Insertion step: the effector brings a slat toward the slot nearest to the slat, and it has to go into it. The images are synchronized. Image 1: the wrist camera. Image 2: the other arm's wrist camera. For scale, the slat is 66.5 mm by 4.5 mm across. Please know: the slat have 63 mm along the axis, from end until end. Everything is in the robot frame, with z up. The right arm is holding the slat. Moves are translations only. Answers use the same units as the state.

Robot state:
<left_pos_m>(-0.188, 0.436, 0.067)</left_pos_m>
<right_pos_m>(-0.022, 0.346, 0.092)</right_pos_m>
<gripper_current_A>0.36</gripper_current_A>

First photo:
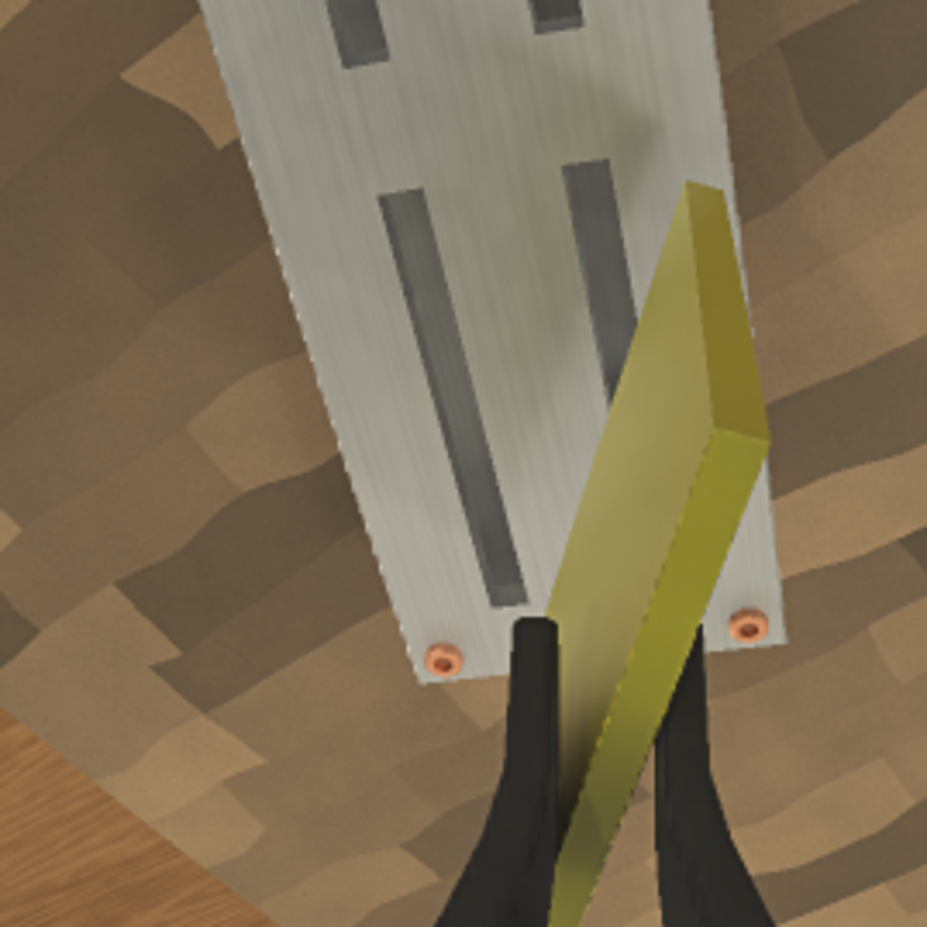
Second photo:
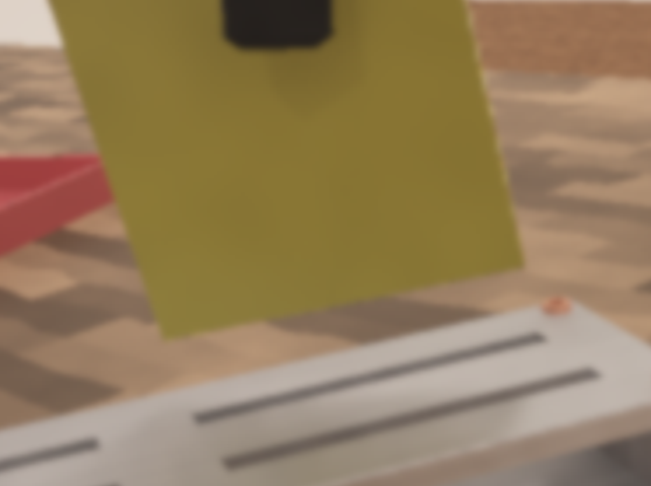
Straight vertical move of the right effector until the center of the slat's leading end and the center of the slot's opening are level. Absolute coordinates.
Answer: (-0.022, 0.346, 0.077)

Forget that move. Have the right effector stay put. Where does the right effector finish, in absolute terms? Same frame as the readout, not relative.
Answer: (-0.022, 0.346, 0.092)
